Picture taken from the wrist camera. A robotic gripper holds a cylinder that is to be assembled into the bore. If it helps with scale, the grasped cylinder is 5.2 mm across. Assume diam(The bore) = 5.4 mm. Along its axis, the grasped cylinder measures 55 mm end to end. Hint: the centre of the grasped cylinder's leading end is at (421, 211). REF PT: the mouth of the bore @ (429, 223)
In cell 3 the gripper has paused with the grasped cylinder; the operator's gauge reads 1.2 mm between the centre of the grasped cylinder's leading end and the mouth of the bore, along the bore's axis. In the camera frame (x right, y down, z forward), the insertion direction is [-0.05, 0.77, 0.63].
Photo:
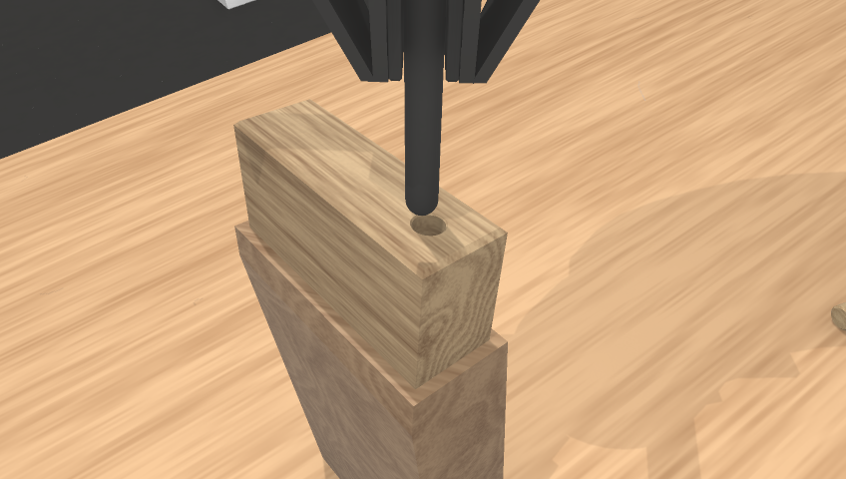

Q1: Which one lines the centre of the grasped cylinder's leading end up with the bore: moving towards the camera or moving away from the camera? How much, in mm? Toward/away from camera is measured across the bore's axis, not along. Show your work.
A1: Tip at (421, 211), bore at (429, 223)
Gap along the axis ≈ 1.2 mm
Pushed straight in, it lands at (421, 217)
Its miss has a component of 6.0 px away from the camera
Scale that way ≈ 3.83 px/mm
Offset = 6.0 / 3.83 = 1.6 mm
=> 1.6 mm towards

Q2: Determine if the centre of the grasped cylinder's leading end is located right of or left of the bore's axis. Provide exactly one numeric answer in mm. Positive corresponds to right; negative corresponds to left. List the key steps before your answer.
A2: Tip at (421, 211), bore at (429, 223)
Gap along the axis ≈ 1.2 mm
Pushed straight in, it lands at (421, 217)
Its miss has a component of 8.1 px left
Scale that way ≈ 6.34 px/mm
Offset = 8.1 / 6.34 = 1.3 mm
=> -1.3

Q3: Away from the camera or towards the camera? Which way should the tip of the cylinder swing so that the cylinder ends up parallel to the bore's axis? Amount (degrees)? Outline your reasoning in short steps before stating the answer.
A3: If it were straight, the cylinder would be seen about 54° from end-on
It's seen about 49° from end-on
Its back end leans 54 - 49 = 5° towards the camera, so its tip points away from the camera
=> 5° towards

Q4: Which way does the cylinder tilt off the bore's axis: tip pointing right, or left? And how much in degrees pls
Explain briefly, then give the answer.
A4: Tip at (421, 211)
30 mm back along its center line: (424, 29)
If it were straight, that would be at (432, 21)
The difference has a component of 7.5 px left
At about 7.94 px/mm, that's 7.5 / 7.94 = 0.9 mm
Its back end leans asin(0.9 / 30) = 2° that way, so its tip points right
=> 2° right

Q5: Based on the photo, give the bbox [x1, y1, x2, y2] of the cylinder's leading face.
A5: [414, 206, 429, 216]

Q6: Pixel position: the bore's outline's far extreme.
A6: (429, 213)

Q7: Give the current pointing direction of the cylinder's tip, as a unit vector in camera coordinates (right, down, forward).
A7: [-0.01, 0.72, 0.69]

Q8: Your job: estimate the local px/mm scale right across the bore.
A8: 6.4

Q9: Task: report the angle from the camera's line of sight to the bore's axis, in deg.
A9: 53

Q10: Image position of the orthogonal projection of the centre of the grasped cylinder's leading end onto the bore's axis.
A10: (429, 217)
